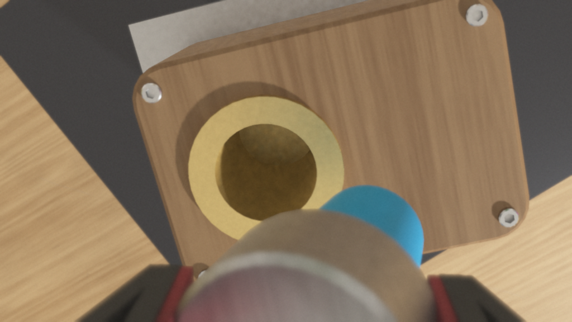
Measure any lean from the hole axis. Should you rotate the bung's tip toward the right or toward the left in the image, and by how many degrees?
Toward the left, 17°
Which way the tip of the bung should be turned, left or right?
It should be turned to the left.
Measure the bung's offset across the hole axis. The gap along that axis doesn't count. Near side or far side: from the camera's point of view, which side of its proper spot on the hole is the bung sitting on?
Far side
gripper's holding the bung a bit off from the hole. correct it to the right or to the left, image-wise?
to the left
